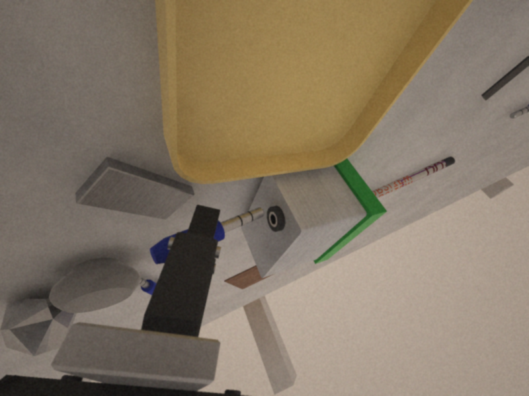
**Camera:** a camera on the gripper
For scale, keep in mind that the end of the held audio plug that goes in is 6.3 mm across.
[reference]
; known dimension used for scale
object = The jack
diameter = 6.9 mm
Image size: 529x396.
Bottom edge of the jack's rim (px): (274, 224)
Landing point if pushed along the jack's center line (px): (274, 209)
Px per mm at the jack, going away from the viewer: 0.8
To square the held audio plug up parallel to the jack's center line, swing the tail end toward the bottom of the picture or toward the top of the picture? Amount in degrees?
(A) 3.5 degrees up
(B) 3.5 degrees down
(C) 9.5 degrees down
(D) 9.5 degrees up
D
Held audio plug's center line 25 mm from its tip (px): (226, 226)
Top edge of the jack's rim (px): (272, 214)
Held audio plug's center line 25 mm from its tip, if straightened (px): (222, 219)
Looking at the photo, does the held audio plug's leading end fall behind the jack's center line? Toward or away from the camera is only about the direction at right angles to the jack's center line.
No
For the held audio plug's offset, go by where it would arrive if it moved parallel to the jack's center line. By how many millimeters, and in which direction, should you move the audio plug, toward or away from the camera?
4.4 mm away from the camera
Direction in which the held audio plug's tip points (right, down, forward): [0.74, -0.30, 0.61]
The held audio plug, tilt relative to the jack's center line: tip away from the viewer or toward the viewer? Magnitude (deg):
8.5 degrees away
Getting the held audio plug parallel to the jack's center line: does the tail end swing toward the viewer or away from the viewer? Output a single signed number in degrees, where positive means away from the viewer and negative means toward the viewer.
+8.5
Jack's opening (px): (273, 219)
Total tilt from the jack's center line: 12.7 degrees
